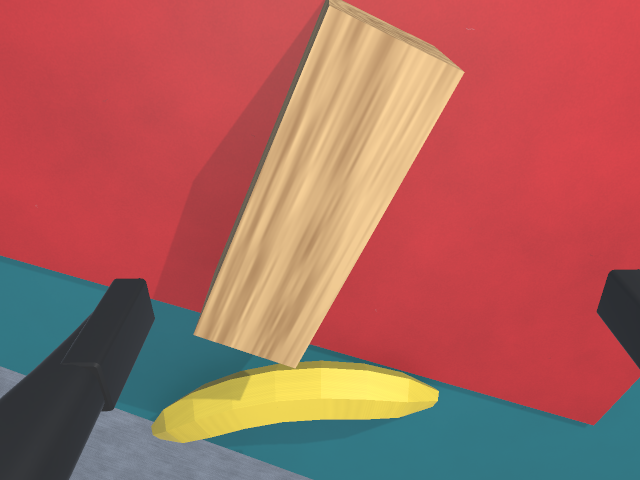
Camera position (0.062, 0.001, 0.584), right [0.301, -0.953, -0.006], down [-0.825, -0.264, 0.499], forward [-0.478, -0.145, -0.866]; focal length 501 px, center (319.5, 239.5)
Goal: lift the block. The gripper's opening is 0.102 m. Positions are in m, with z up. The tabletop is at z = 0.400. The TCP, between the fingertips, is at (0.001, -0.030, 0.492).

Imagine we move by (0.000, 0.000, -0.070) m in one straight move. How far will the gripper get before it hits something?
All the way

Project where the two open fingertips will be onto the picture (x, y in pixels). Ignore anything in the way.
(211, 178) and (504, 172)

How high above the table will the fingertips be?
0.022 m
